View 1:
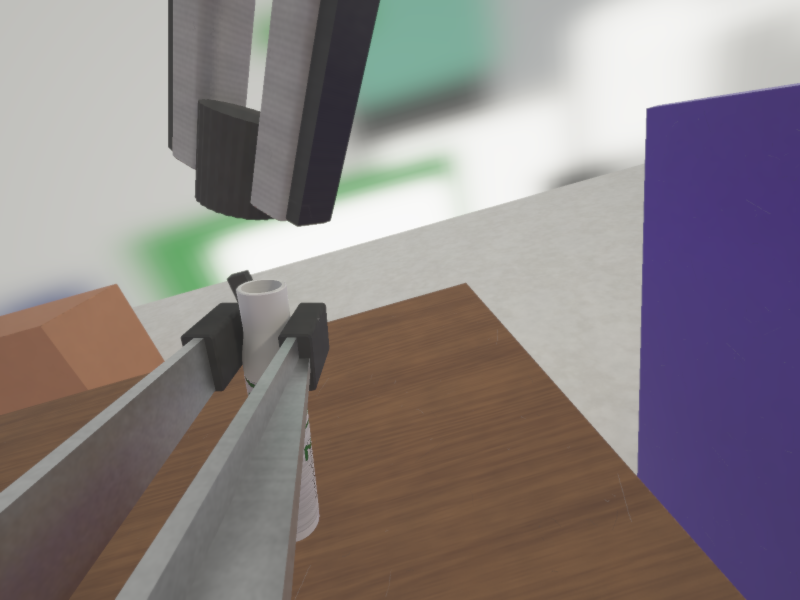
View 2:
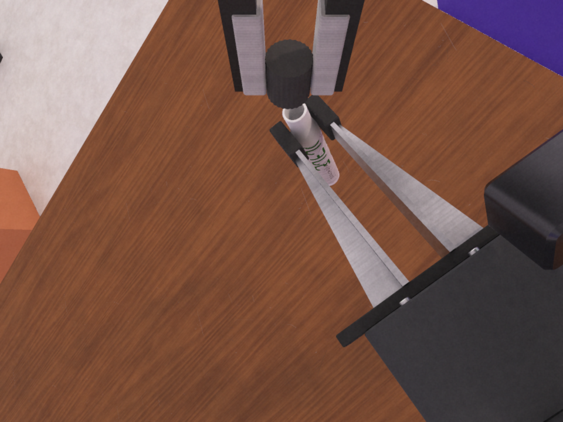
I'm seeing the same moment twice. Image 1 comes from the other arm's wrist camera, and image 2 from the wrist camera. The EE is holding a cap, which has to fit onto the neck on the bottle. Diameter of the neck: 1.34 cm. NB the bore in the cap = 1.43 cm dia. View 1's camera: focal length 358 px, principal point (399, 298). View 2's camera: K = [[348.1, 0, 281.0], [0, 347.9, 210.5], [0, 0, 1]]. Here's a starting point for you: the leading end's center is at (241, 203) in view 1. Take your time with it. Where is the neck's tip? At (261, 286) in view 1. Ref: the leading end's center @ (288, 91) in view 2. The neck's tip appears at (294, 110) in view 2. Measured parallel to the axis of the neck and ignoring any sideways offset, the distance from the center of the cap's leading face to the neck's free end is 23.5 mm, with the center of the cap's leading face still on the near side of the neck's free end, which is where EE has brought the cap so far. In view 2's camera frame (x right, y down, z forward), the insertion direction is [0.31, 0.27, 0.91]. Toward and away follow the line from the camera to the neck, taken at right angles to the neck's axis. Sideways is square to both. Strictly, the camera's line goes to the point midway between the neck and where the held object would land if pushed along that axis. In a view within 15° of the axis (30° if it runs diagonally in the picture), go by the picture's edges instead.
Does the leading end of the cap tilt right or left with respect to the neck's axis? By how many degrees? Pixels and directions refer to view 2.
18° left
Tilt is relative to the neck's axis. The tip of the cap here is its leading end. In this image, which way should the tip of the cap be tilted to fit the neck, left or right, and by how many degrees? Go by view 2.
Right, 18 degrees
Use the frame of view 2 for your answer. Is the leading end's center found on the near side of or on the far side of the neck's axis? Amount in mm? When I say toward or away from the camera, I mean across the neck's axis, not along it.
6.0 mm to the near side
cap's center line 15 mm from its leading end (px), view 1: (247, 139)
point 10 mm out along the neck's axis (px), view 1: (256, 251)
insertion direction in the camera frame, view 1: [0.00, 0.93, 0.38]
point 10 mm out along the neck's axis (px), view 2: (288, 100)
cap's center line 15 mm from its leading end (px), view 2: (288, 67)
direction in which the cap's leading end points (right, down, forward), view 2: [0.00, 0.34, 0.94]
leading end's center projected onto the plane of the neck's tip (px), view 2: (301, 117)
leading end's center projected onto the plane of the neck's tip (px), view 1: (255, 294)
